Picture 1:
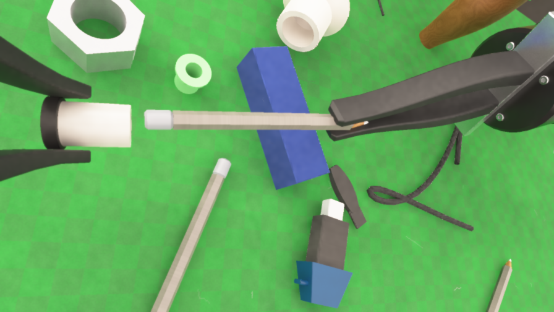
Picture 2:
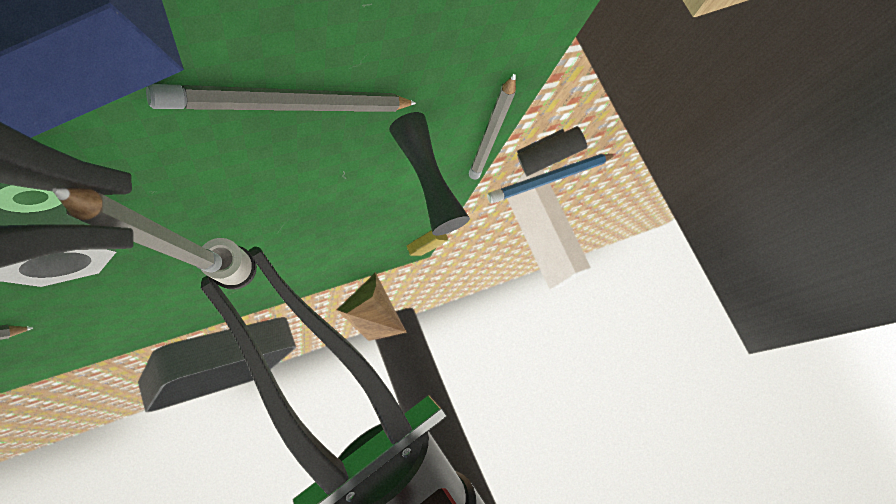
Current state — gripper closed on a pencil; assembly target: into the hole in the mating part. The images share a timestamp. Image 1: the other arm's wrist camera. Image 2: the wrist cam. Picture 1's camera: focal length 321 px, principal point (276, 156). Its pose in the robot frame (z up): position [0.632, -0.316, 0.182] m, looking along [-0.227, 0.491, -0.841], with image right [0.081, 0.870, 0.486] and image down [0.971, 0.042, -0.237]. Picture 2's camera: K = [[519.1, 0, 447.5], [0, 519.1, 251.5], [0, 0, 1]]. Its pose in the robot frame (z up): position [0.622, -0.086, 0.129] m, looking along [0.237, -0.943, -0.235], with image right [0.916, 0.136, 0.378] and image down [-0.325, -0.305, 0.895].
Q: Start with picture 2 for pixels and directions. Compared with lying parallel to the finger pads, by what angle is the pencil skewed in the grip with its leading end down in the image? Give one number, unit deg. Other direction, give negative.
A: 8.7
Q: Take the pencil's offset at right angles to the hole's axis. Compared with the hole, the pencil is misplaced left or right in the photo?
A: Left
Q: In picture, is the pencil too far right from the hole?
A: No
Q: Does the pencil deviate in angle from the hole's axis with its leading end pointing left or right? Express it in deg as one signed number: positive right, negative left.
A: 1.4
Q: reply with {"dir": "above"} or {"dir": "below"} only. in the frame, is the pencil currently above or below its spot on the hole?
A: {"dir": "below"}
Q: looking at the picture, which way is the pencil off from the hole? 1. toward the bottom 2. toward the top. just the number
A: 1
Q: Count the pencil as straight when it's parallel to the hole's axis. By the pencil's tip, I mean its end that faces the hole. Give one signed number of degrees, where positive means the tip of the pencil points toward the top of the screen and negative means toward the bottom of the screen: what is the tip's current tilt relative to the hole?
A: 1.6
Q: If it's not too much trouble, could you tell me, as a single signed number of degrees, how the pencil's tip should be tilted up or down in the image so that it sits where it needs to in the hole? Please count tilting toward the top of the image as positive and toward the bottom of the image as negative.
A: -1.6°
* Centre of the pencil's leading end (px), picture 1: (144, 119)
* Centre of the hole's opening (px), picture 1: (130, 126)
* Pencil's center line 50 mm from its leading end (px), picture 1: (259, 121)
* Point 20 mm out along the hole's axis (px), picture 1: (181, 128)
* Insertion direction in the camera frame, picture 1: [-0.93, -0.01, -0.37]
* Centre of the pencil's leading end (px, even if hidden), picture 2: (212, 262)
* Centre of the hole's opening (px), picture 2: (219, 258)
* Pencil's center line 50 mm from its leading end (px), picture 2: (167, 242)
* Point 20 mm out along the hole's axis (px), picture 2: (207, 249)
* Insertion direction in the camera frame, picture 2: [-0.19, 0.18, 0.97]
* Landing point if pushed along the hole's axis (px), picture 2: (215, 264)
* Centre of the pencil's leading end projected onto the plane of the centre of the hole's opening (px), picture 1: (130, 119)
